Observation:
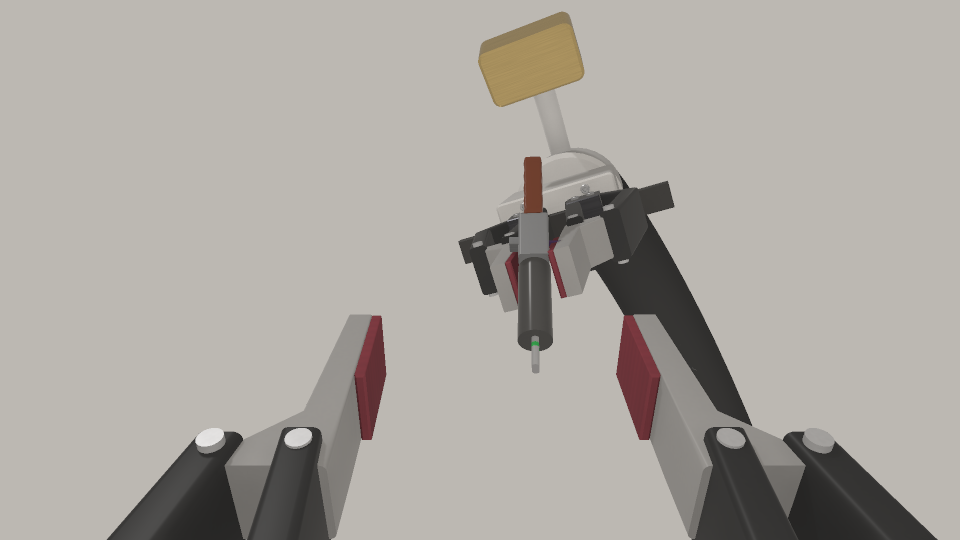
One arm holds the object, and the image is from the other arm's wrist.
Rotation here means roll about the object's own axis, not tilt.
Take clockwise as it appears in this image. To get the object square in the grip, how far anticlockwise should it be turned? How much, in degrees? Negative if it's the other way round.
16
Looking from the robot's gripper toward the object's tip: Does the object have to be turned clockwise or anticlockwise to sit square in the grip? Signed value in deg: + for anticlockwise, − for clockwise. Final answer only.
-16
